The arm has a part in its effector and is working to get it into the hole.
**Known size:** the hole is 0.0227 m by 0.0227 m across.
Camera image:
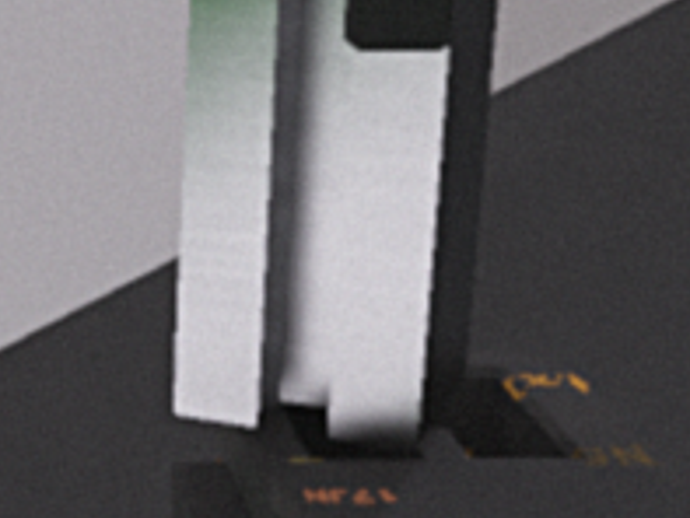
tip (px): (324, 393)
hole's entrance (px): (412, 410)
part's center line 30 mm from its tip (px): (344, 69)
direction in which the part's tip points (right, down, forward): [0.01, 0.95, 0.32]
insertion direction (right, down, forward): [0.01, 0.95, 0.32]
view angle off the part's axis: 70 deg
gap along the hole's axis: 1.7 mm
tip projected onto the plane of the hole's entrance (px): (323, 411)
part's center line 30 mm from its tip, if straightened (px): (344, 69)
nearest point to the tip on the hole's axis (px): (413, 392)
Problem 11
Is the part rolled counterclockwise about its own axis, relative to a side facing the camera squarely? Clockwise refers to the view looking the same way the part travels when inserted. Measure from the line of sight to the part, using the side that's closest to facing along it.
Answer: no
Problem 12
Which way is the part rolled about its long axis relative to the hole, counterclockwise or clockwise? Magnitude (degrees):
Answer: clockwise, 26 deg
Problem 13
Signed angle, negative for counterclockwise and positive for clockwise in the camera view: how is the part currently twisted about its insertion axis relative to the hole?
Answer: 26°
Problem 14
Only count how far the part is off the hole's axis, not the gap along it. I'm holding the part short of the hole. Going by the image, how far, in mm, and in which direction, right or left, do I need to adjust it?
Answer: 8.0 mm, right
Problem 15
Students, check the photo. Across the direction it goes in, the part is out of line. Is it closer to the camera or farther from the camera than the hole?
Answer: Closer
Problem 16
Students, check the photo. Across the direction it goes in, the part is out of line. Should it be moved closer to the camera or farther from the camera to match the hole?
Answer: Farther
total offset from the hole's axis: 8.3 mm
